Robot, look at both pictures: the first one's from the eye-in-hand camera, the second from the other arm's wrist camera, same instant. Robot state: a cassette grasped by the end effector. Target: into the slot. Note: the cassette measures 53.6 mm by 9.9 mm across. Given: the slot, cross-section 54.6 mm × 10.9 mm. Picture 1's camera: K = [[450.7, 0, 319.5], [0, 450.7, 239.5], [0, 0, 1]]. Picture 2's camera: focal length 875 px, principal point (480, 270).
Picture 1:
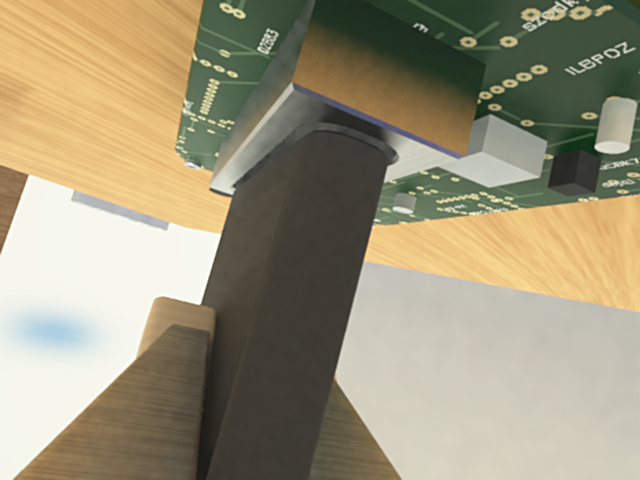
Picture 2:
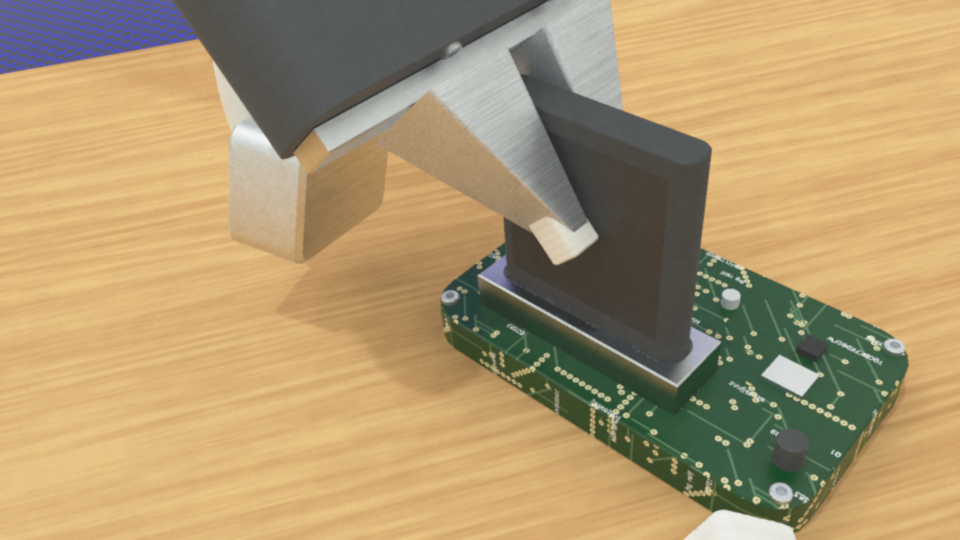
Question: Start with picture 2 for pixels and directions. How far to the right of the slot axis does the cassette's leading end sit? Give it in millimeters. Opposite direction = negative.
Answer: 0.0

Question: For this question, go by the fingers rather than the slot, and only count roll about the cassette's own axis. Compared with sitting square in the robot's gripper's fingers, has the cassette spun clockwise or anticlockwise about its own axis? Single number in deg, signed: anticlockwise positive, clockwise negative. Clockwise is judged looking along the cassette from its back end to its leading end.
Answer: 0.0
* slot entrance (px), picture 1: (289, 178)
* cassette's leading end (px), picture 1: (288, 179)
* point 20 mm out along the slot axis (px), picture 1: (254, 302)
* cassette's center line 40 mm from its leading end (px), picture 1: (216, 437)
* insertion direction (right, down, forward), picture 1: [0.26, -0.96, 0.12]
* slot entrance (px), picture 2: (592, 305)
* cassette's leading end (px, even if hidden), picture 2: (592, 305)
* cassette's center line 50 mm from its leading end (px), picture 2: (595, 134)
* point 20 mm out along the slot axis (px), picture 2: (593, 244)
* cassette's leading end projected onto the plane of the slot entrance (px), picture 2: (592, 305)
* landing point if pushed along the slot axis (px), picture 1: (289, 178)
